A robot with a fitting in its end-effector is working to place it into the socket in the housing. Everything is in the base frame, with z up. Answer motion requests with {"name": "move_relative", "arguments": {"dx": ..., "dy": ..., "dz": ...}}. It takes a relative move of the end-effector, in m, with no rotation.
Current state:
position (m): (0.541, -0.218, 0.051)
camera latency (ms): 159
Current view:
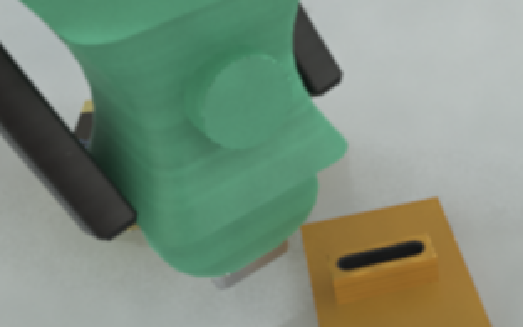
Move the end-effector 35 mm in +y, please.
{"name": "move_relative", "arguments": {"dx": 0.000, "dy": 0.035, "dz": 0.000}}

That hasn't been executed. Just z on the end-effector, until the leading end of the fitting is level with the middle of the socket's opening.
{"name": "move_relative", "arguments": {"dx": 0.000, "dy": 0.000, "dz": -0.002}}
